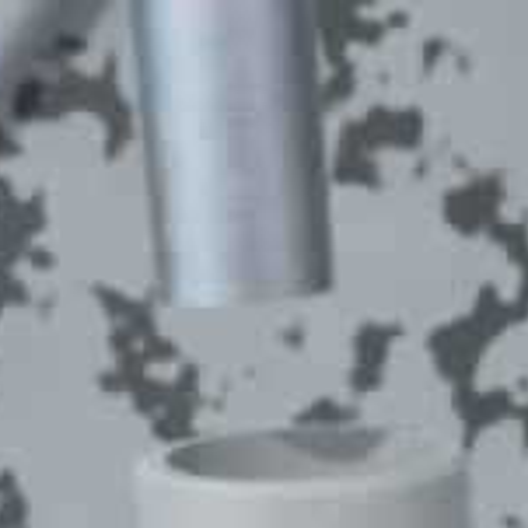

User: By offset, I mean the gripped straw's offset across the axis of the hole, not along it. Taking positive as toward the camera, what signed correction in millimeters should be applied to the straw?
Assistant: +1.7 mm
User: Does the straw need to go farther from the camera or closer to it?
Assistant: Closer to the camera, by 1.7 mm.
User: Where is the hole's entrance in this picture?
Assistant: (302, 453)
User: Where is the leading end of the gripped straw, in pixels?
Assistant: (246, 294)
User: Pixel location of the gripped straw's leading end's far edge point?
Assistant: (247, 285)
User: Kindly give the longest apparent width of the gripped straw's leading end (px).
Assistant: 176 px
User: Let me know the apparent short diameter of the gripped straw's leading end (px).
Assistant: 18 px
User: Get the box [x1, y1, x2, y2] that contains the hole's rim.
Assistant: [164, 428, 440, 480]
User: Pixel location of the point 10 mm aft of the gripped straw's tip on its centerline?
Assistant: (227, 61)
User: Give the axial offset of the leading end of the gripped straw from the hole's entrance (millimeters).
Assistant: 7.0 mm
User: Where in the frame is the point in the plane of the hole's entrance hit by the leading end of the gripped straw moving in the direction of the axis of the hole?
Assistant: (254, 448)
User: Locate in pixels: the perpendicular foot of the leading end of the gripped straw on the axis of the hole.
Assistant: (296, 297)
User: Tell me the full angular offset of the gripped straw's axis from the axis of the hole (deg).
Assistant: 2.3°
